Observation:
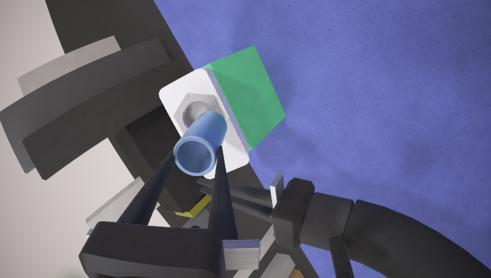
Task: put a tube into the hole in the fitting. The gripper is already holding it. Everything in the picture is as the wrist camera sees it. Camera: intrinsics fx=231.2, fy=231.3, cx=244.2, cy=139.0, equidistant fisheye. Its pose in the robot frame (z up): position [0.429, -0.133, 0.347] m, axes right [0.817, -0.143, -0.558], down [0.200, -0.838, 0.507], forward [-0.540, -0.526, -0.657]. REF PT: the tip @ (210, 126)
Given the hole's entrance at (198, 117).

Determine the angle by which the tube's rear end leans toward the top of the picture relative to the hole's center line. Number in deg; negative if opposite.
-2
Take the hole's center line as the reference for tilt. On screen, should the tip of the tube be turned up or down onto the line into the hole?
down
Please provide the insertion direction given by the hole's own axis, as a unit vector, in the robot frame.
[-0.58, -0.22, -0.78]
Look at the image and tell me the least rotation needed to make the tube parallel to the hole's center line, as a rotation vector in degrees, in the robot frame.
[-2, 3, 1]
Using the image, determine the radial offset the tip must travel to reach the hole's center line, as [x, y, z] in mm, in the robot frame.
[-15.7, 6.8, 9.7]
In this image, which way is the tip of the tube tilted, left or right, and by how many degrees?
Right, 3 degrees
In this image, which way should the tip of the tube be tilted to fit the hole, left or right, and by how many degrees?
Left, 3 degrees
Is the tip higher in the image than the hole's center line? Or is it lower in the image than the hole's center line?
lower
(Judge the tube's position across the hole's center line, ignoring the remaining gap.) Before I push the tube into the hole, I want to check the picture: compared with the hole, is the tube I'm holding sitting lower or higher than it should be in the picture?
lower
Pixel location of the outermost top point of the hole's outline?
(197, 102)
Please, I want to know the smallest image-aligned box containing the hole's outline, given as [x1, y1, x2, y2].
[184, 102, 213, 131]
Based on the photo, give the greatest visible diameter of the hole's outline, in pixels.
29 px
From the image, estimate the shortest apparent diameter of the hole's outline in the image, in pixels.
28 px
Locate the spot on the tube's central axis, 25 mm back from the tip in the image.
(206, 134)
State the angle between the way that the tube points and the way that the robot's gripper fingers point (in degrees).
5°
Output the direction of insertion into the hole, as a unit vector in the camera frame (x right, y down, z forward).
[-0.01, -0.33, 0.94]
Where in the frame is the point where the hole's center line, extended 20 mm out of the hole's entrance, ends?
(195, 121)
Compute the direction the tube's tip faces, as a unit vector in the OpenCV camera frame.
[0.04, -0.37, 0.93]
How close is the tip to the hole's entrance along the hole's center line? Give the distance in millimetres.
Hard to tell at this size: about 9 to 39 mm. A closer look would help.
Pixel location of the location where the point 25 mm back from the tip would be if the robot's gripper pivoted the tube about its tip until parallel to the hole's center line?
(207, 133)
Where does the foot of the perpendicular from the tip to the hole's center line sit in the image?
(193, 123)
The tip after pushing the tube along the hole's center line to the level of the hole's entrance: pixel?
(214, 120)
